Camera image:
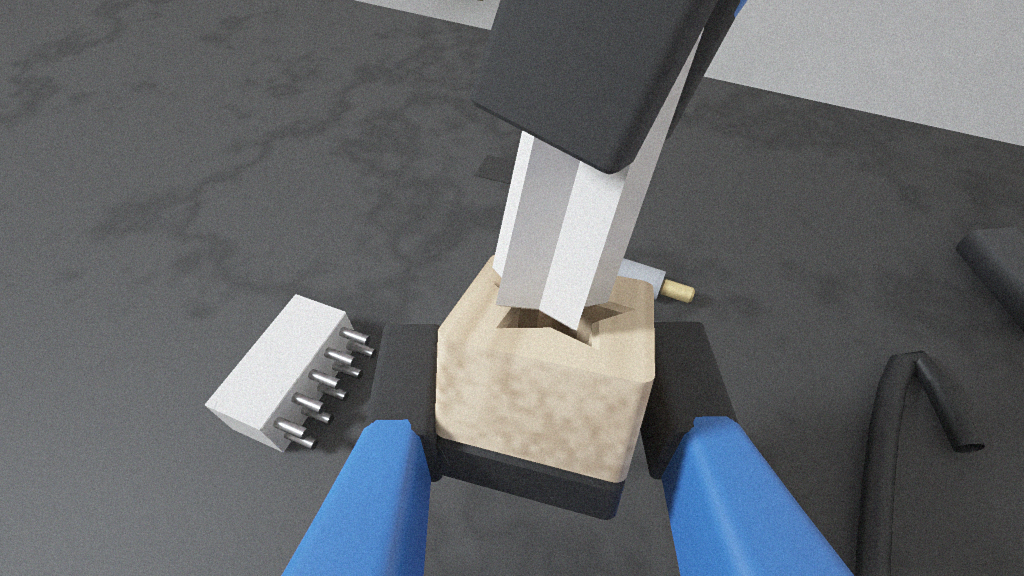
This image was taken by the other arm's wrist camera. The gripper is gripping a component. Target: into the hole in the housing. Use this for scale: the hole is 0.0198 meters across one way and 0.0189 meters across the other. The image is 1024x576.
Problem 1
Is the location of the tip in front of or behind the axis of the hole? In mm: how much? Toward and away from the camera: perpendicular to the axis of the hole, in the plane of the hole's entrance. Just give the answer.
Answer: behind, 0.4 mm

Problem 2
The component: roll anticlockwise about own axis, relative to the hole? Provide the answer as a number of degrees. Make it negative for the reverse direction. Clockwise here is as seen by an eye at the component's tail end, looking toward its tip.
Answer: 0

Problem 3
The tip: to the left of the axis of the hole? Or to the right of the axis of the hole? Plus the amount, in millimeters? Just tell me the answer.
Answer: left, 2.2 mm

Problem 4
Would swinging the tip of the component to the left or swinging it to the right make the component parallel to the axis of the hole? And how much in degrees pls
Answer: right, 7°

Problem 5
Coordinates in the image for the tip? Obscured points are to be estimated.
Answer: [545, 295]

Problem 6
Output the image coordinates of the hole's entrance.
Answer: [558, 305]

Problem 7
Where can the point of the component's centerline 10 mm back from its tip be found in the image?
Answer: [562, 234]

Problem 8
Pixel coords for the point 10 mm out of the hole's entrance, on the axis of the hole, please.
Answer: [567, 244]

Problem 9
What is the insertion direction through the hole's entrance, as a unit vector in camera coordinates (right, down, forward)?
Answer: [-0.09, 0.89, 0.46]

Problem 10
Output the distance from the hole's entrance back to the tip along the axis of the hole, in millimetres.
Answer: 1.2 mm

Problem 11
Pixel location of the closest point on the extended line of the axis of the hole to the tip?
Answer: [559, 298]
